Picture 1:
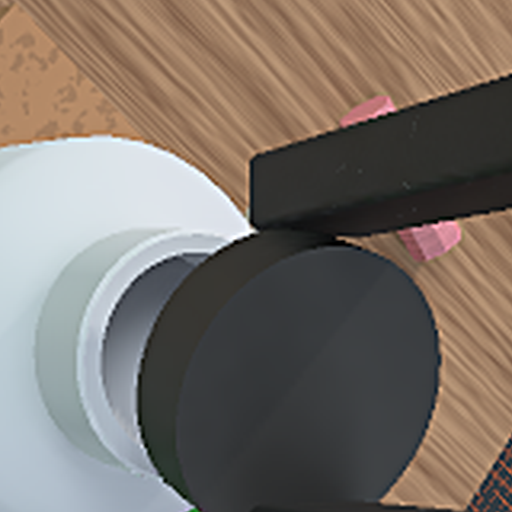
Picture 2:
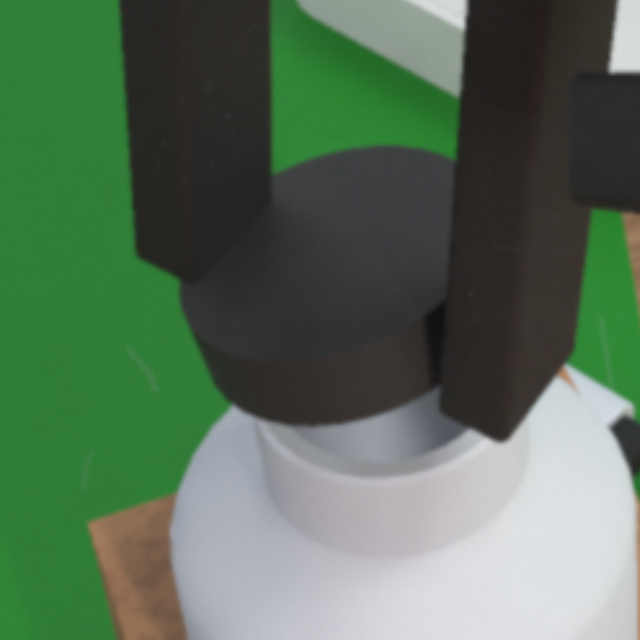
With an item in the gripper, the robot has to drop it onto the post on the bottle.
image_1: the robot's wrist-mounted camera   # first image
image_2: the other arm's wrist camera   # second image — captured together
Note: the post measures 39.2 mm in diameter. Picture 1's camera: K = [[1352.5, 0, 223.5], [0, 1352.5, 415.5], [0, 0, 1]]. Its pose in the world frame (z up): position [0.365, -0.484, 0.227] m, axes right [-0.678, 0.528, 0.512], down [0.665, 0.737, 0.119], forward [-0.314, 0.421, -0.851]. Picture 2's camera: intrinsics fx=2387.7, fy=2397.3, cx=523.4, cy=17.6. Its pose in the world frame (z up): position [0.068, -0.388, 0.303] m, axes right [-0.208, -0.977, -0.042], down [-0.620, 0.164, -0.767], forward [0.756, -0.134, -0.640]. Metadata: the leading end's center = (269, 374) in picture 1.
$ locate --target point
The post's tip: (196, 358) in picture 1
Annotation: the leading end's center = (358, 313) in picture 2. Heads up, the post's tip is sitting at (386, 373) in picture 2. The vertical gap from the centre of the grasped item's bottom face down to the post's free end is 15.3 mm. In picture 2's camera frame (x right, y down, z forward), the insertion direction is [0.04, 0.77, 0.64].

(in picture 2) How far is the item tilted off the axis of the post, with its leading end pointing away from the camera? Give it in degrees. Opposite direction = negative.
-7
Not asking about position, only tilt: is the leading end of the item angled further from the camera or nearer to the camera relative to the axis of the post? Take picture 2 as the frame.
Nearer
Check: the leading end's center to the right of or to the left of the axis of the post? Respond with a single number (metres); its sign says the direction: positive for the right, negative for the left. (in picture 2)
-0.0030
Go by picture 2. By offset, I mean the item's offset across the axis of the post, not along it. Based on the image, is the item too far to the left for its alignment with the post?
Yes
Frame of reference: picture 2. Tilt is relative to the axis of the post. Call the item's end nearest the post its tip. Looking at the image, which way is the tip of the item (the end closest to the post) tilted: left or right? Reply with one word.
right
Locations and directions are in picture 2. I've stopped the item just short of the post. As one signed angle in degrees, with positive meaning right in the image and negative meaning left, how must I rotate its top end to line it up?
11°
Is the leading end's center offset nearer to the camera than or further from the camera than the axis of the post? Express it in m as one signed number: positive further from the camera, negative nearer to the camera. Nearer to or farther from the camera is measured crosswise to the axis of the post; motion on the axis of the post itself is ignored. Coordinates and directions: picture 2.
-0.0023
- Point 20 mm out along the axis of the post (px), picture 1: (267, 370)
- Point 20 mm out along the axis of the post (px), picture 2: (375, 274)
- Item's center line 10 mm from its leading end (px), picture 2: (337, 258)
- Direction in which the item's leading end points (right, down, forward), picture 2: [0.24, 0.80, 0.55]
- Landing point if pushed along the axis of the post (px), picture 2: (367, 387)
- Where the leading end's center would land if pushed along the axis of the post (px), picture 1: (216, 365)
